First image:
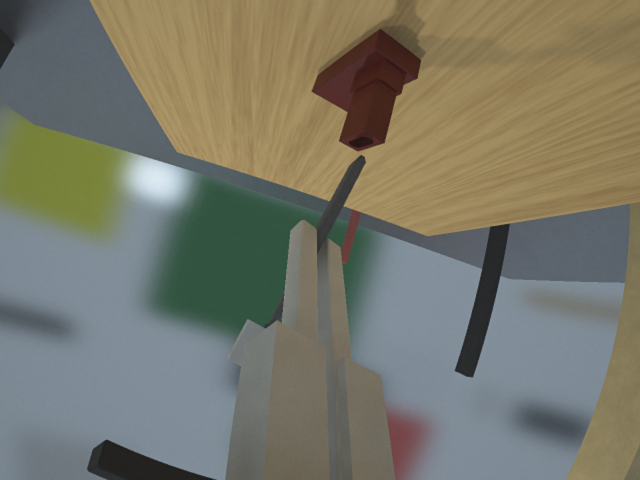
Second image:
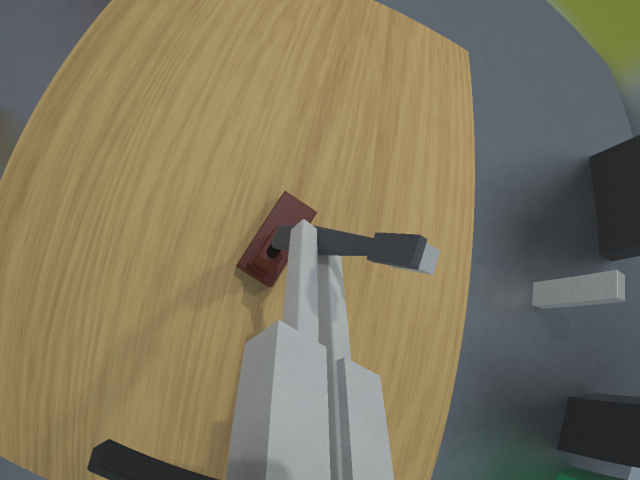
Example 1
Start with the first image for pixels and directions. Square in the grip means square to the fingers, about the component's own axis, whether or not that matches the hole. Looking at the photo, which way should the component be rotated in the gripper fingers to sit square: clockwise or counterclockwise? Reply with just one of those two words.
clockwise

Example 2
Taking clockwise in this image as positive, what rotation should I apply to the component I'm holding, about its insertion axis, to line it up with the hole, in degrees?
+13°

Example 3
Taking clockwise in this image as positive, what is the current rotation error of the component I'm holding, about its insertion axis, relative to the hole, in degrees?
-13°

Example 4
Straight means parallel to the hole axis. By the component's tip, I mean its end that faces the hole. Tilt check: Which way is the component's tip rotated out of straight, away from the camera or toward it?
The tip is rotated 13° away from the camera.

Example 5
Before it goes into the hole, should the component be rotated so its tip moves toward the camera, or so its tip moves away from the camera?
It should be rotated so its tip moves toward the camera.

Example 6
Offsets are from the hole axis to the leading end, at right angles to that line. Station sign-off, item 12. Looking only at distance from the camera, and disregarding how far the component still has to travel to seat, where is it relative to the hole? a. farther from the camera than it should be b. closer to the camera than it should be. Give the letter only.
a

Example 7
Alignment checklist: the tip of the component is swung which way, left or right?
right

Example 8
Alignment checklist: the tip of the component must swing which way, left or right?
left

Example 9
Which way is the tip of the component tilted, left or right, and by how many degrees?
Right, 10 degrees

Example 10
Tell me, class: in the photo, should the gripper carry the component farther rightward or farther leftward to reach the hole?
It should carry it farther leftward.

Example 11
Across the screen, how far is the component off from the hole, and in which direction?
2.1 mm to the right
